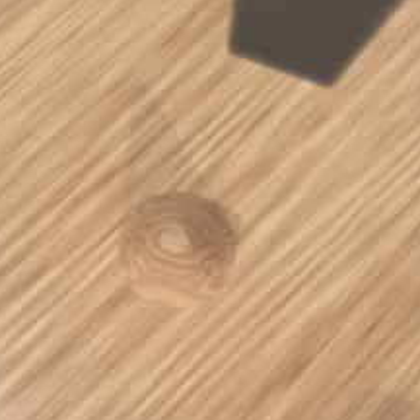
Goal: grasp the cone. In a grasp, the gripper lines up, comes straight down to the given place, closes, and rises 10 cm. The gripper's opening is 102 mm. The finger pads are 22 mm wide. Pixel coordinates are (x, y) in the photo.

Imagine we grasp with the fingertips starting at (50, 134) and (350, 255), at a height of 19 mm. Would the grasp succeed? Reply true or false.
false
